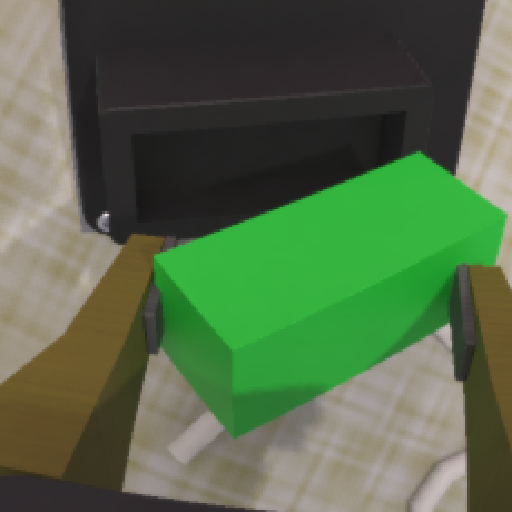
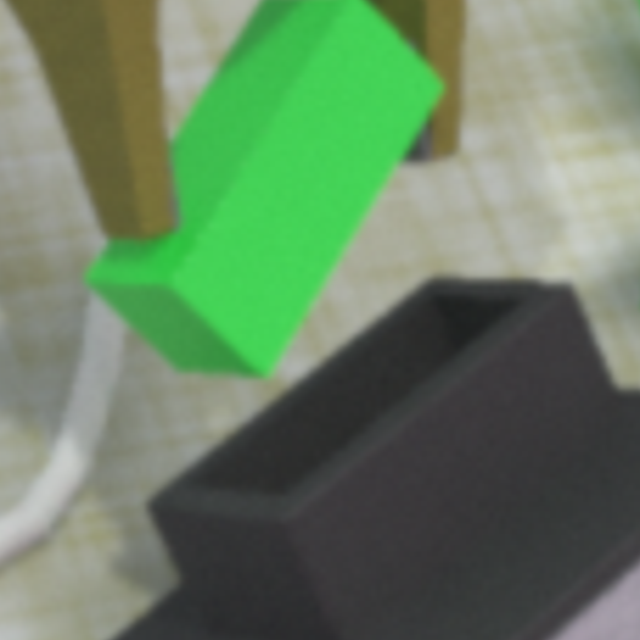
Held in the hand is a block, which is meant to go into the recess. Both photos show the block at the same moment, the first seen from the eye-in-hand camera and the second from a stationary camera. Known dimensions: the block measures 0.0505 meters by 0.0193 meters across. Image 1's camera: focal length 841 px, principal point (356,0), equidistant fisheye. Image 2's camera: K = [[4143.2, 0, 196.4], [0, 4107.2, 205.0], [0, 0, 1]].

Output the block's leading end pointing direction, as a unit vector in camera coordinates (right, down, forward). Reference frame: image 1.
[-0.63, -0.37, 0.69]

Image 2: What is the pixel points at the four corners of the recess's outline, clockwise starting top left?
(189,486), (431,294), (527,298), (283,496)

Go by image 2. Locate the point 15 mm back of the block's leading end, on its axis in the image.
(245,161)

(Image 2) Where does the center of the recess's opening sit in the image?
(360,391)

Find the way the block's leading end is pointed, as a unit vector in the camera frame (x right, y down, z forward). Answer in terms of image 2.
[0.61, 0.61, 0.50]

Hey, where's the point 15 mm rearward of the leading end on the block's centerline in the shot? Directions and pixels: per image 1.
(354,301)

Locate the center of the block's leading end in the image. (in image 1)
(295,247)

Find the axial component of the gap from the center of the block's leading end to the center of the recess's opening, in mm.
25.6 mm

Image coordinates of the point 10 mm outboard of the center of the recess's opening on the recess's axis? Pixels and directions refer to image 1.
(284,201)

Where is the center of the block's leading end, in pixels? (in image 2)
(312,228)

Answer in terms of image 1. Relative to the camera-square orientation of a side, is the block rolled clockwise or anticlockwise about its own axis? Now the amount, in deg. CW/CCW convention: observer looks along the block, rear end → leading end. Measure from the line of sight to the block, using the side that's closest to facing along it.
clockwise, 35.2°

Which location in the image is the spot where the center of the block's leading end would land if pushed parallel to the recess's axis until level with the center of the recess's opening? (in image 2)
(382,385)

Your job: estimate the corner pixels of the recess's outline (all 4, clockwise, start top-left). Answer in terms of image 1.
(131,134), (407,111), (395,195), (137,223)

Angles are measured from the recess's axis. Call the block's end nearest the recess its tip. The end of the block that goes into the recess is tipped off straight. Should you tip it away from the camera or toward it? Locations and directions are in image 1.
away

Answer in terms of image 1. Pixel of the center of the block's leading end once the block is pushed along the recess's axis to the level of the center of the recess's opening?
(262,156)

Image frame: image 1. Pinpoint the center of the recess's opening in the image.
(271,168)

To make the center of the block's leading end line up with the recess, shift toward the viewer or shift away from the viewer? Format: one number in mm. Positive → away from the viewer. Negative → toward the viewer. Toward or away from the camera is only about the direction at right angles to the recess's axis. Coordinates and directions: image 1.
3.4

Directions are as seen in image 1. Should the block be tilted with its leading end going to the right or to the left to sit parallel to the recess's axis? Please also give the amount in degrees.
right, 20.7°

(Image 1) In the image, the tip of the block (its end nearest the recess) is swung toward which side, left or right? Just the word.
left

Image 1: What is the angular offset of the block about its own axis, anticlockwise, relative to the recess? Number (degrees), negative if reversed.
-0.3

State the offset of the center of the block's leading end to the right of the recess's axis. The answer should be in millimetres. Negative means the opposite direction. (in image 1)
-0.8
